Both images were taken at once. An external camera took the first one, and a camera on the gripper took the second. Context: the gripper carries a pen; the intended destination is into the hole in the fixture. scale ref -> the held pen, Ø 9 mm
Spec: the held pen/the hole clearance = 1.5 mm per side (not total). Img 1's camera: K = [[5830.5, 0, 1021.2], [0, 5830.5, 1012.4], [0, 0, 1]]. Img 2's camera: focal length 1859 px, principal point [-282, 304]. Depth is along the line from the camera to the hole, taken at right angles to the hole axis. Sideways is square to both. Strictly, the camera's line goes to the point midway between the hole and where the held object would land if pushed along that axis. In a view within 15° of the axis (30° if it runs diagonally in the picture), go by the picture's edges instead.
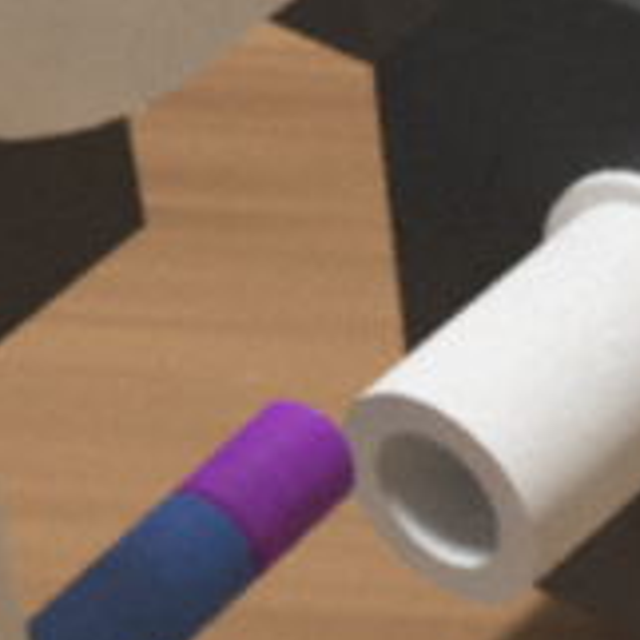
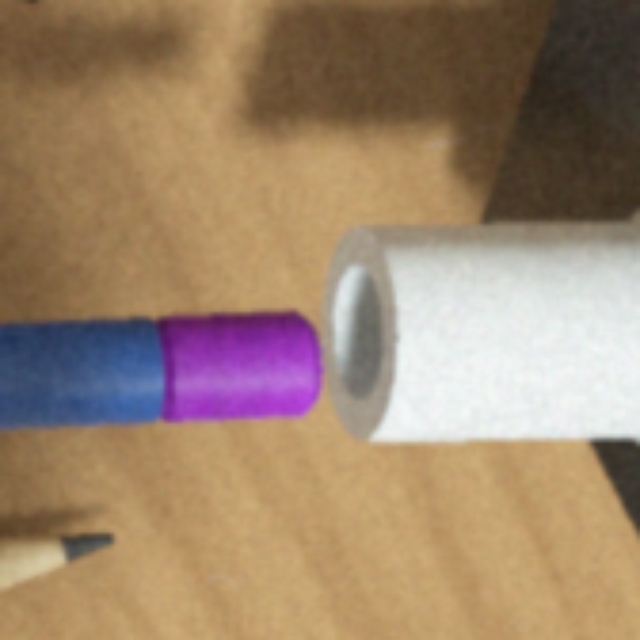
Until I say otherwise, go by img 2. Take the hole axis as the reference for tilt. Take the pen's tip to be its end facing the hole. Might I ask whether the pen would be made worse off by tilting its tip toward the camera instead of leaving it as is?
Yes
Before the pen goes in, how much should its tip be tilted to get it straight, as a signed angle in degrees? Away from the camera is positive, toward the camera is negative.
+2°
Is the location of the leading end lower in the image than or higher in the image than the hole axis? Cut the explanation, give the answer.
Lower
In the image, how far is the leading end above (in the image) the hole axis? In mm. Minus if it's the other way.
-2.5
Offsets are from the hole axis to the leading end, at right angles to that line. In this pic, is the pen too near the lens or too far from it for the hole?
Too near
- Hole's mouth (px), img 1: [437, 499]
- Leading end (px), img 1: [315, 443]
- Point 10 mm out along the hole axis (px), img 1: [352, 571]
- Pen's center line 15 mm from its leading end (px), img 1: [190, 558]
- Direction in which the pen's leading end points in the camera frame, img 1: [0.54, -0.61, 0.58]
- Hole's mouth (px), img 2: [358, 333]
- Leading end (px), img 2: [309, 362]
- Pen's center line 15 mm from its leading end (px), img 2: [130, 370]
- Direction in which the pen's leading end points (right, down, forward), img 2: [1.00, -0.05, -0.02]
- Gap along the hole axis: 7.5 mm
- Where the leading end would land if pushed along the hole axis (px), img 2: [399, 361]
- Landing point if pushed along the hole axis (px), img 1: [380, 390]
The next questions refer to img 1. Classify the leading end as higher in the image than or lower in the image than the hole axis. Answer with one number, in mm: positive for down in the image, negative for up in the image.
-9.0
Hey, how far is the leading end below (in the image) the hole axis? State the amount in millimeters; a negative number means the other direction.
-9.0
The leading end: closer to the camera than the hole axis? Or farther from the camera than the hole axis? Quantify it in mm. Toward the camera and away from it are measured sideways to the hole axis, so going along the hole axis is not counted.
3.7 mm closer
